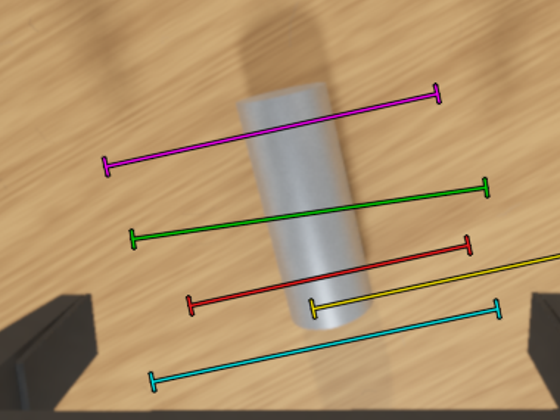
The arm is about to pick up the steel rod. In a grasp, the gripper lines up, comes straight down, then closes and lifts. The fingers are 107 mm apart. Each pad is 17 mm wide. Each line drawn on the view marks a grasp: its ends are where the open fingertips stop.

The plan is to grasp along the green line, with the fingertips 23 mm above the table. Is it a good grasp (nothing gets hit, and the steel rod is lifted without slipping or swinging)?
No
